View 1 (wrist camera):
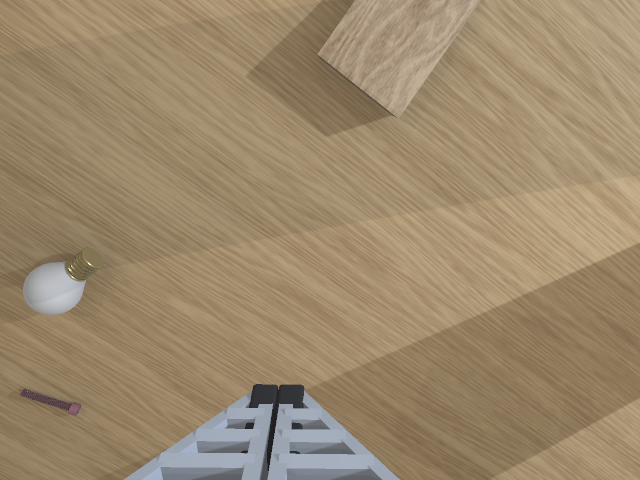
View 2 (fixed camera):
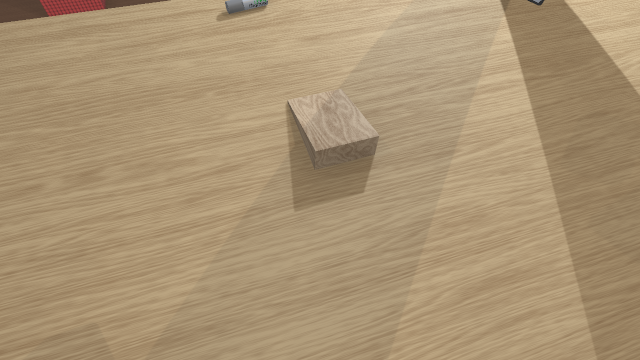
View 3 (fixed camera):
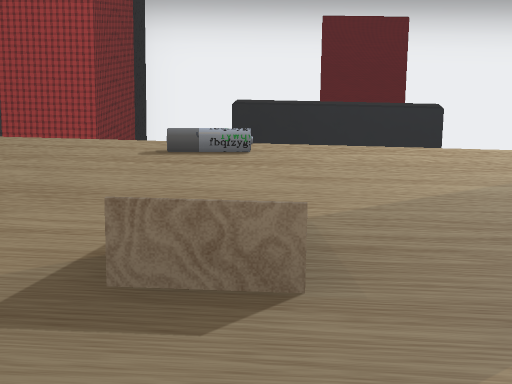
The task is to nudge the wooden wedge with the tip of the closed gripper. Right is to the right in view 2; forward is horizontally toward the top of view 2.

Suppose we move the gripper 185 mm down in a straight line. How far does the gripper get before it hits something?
All the way
